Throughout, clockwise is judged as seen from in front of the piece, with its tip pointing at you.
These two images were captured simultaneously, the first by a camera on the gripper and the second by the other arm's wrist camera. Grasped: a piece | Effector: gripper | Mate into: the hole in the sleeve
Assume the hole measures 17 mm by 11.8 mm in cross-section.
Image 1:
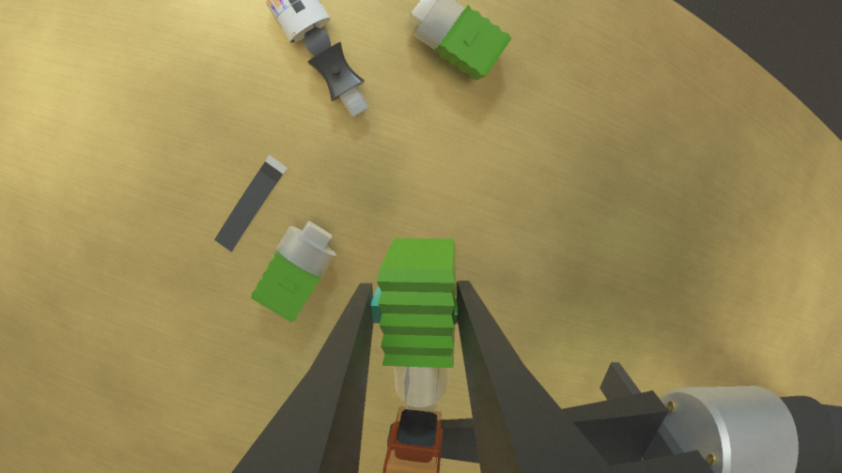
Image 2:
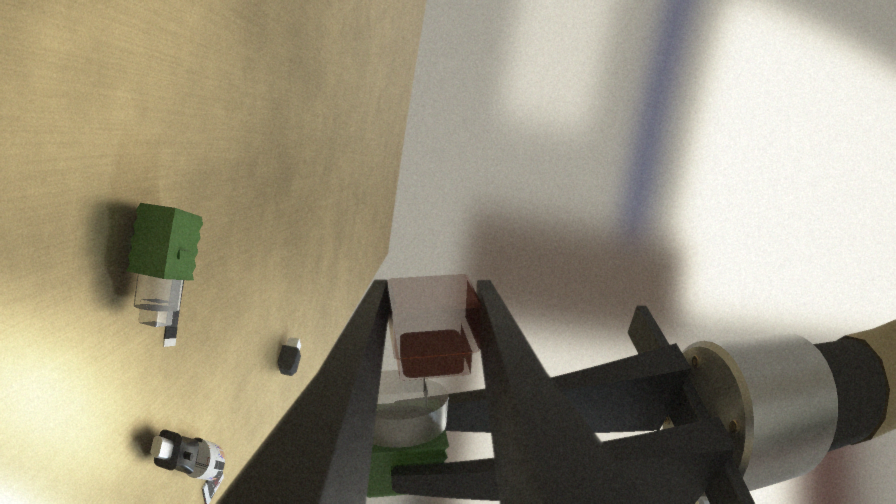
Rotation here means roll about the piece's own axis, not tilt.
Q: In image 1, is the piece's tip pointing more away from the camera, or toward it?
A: Away

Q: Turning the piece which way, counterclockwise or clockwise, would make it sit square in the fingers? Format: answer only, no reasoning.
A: Clockwise

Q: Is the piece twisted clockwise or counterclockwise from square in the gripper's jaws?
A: Counterclockwise

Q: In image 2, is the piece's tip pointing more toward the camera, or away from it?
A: Toward
